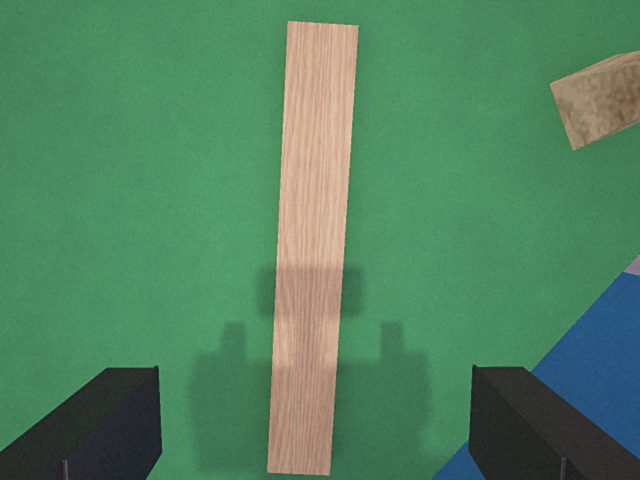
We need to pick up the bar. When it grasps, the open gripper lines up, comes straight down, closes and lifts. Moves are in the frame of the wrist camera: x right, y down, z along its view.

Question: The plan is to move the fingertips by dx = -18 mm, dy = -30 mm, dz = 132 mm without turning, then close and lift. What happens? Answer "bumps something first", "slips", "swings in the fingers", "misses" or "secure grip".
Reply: secure grip

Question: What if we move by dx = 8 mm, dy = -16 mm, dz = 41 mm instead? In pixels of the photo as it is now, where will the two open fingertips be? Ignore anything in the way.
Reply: (232, 312) and (446, 312)

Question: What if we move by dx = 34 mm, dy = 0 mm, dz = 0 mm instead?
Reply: (297, 409) and (605, 408)
